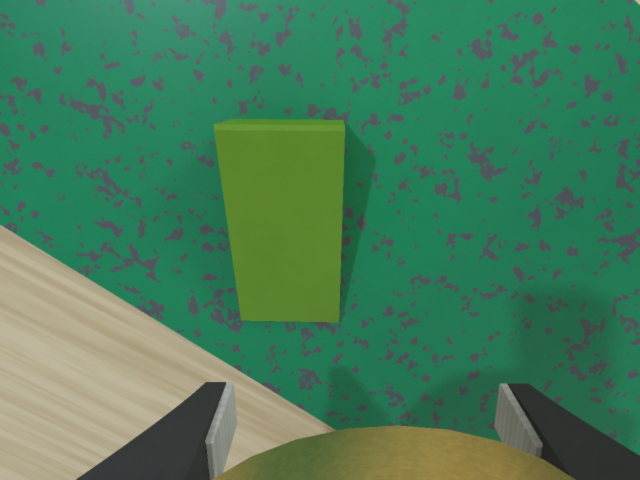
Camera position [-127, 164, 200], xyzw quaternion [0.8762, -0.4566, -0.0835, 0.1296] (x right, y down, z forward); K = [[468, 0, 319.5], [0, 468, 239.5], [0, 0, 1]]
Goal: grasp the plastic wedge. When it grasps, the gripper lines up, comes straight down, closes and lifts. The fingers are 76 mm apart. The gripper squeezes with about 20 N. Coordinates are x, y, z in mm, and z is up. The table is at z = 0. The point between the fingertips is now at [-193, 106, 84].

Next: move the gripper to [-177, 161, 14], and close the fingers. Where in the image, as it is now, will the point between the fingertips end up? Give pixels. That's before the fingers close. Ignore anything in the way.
[269, 202]

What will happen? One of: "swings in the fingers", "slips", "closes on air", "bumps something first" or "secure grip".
secure grip

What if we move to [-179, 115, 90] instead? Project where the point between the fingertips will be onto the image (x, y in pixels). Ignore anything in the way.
[373, 365]

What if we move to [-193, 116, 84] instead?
[338, 387]

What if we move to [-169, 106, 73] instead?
[409, 325]

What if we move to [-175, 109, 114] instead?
[412, 428]
